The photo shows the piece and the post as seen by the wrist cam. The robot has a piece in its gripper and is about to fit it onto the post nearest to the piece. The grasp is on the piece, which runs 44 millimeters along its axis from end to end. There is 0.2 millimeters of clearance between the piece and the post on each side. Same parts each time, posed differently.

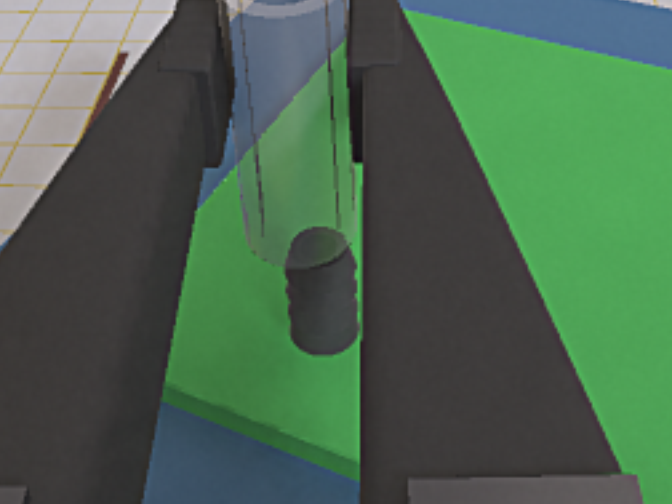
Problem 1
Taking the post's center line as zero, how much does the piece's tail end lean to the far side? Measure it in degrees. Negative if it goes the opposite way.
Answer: -1
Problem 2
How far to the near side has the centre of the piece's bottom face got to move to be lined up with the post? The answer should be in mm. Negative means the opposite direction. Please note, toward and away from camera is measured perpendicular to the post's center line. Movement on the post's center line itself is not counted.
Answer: 0.6
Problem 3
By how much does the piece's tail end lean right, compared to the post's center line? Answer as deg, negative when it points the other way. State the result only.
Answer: 0
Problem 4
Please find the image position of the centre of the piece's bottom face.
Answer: [301, 227]
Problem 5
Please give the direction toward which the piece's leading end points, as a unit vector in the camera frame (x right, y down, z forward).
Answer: [0.03, 0.86, 0.51]

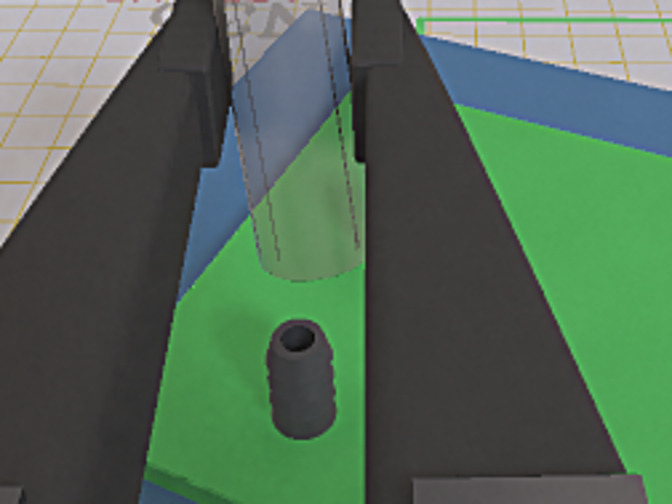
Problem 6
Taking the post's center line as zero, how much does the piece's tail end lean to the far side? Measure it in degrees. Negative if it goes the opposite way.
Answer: 15
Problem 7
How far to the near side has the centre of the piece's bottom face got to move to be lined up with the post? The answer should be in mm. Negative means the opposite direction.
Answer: -10.2
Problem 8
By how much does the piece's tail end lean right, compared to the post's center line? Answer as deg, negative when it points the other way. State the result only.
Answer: -4
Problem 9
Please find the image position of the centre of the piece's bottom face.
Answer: [318, 250]
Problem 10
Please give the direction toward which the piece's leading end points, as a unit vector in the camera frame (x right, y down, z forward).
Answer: [0.13, 0.96, 0.25]

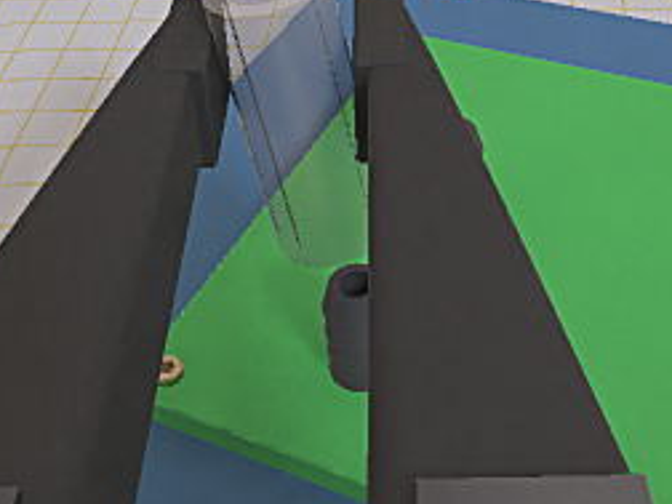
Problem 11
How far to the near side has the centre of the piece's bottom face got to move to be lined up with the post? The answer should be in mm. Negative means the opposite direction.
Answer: 1.5
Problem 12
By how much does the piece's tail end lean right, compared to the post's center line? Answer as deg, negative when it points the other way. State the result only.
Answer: -7
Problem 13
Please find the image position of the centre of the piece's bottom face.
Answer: [333, 226]
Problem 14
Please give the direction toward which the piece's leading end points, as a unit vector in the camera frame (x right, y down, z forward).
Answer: [0.19, 0.85, 0.49]

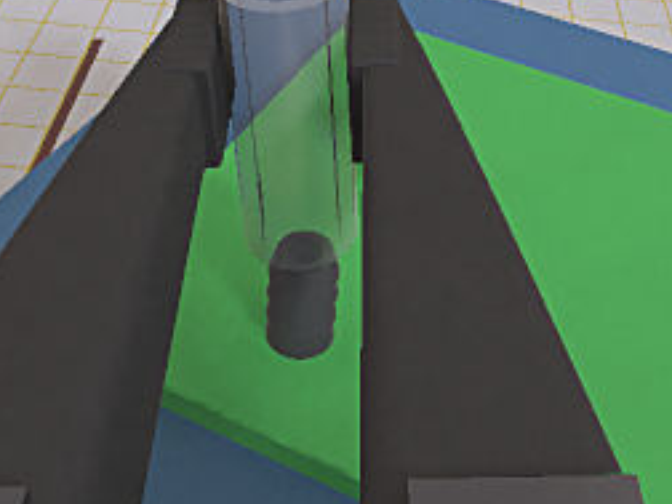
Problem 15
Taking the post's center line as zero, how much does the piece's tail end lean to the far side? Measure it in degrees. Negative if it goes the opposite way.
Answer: 0
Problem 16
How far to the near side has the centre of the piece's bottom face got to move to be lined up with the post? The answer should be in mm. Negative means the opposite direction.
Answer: -1.3
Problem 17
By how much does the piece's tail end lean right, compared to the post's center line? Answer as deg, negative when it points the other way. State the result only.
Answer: -6
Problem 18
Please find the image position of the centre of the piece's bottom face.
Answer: [301, 230]
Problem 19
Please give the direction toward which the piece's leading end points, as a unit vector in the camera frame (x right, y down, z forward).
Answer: [0.03, 0.87, 0.49]

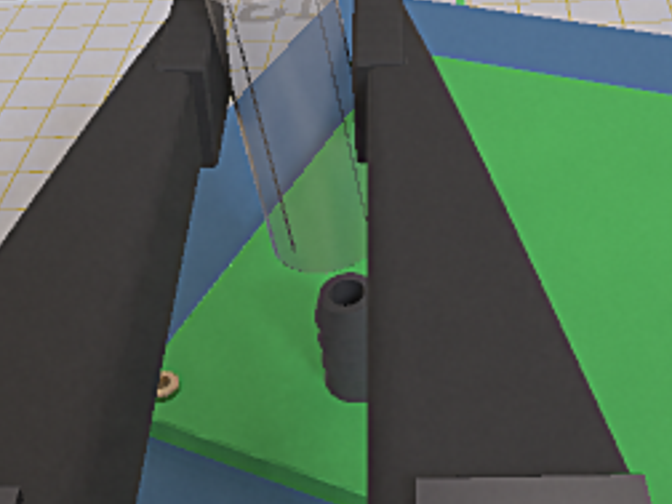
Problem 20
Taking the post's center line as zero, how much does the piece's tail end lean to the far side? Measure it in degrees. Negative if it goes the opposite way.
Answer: 3
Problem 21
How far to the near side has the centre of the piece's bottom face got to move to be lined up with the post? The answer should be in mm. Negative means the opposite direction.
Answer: -0.9
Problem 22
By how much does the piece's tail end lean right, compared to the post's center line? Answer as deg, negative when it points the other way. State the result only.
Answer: -4
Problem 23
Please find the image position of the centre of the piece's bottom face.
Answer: [329, 235]
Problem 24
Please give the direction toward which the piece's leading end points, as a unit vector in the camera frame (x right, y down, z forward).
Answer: [0.18, 0.89, 0.42]

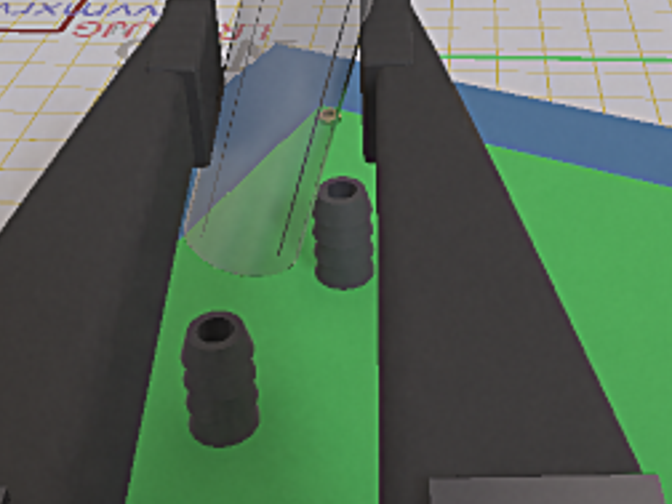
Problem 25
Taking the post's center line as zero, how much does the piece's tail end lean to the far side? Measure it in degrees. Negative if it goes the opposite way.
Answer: 2
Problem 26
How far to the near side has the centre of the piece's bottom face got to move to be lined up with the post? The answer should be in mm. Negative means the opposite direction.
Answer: -1.4
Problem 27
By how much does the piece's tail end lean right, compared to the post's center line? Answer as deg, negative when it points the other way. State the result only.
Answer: 17
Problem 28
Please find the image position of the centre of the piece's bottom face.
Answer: [241, 241]
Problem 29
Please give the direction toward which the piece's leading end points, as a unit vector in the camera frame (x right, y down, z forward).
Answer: [-0.26, 0.92, 0.30]

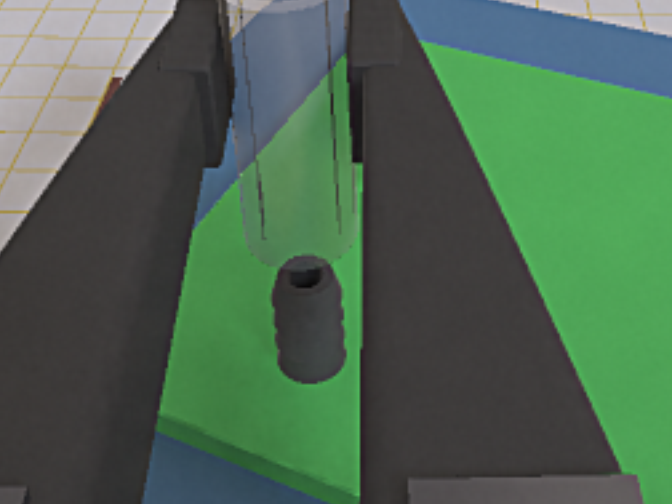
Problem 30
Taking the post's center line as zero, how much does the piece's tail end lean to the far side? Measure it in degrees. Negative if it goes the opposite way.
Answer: 0
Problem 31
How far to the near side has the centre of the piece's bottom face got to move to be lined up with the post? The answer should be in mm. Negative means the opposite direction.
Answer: 0.0
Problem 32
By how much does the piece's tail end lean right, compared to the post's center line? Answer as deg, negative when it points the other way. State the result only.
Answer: 0
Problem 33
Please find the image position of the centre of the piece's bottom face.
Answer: [301, 230]
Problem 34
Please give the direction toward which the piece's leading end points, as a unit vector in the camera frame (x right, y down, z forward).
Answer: [0.03, 0.87, 0.49]

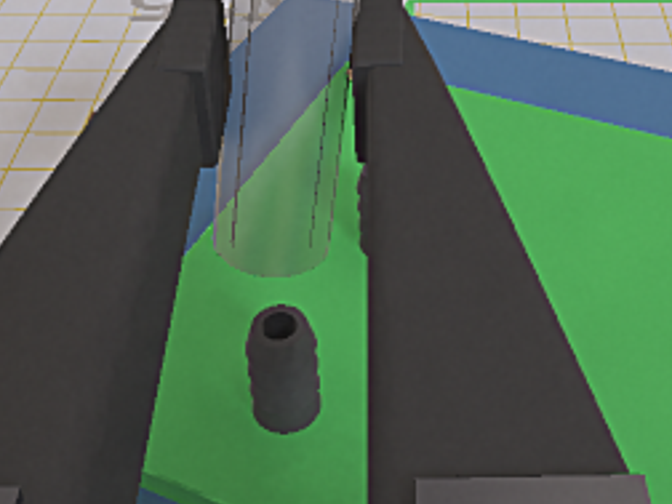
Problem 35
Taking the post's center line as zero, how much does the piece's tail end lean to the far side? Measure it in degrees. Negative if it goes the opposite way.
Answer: 7
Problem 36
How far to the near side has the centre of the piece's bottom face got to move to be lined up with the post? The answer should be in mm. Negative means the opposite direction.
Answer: 0.1
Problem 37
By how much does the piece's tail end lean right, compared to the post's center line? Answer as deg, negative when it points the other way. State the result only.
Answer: 9
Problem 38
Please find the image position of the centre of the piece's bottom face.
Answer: [271, 242]
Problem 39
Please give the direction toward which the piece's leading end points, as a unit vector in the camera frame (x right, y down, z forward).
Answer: [-0.11, 0.93, 0.36]
